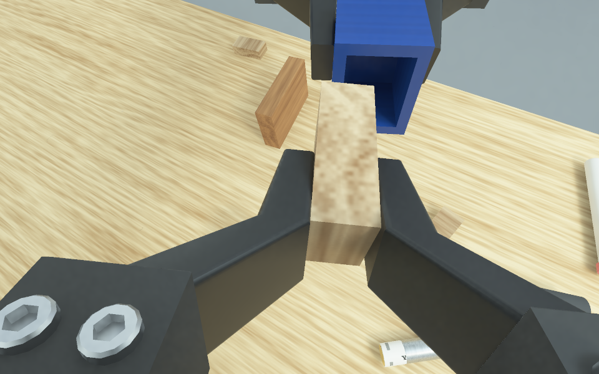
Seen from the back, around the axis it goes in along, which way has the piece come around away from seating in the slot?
Clockwise

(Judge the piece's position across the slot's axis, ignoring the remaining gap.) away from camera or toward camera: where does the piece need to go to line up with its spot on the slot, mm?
away from camera, 3.2 mm

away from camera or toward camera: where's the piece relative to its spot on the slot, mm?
toward camera, 3.2 mm

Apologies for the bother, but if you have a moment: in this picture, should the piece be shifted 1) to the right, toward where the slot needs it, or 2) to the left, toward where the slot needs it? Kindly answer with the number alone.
1

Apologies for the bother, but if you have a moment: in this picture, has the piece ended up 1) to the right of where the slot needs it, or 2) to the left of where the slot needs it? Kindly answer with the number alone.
2
